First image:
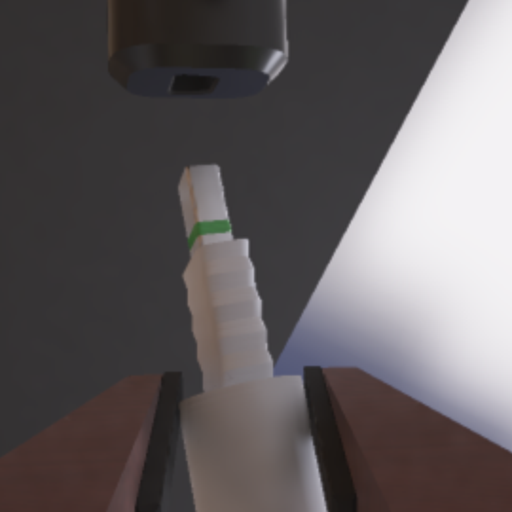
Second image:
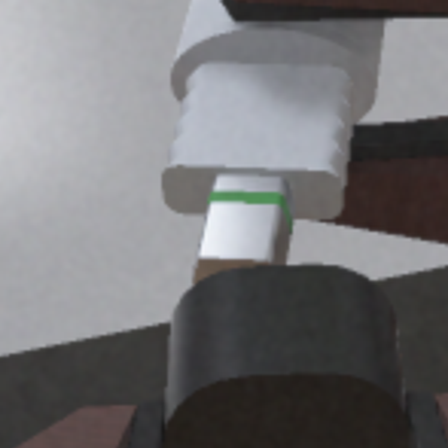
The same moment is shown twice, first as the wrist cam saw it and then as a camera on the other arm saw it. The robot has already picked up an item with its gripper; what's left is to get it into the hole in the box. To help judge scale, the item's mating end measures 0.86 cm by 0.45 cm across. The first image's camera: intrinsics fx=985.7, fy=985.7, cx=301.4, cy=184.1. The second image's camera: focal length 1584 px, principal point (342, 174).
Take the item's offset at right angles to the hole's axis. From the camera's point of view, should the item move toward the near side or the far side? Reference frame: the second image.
Toward the far side.
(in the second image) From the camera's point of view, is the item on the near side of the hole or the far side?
The near side.
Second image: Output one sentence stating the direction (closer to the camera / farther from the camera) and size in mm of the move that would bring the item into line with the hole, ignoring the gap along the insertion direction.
Move it 0.6 mm farther from the camera.
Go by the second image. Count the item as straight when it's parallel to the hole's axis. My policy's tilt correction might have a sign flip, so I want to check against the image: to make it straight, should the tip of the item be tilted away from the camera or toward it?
The tip should be tilted toward the camera.
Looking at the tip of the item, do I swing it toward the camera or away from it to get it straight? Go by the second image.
Toward
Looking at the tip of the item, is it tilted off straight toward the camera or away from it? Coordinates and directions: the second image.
Away
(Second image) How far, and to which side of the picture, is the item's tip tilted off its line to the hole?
8° to the left
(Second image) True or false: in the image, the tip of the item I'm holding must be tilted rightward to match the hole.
True
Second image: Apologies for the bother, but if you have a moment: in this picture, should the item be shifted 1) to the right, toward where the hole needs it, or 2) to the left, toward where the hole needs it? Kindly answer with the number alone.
1
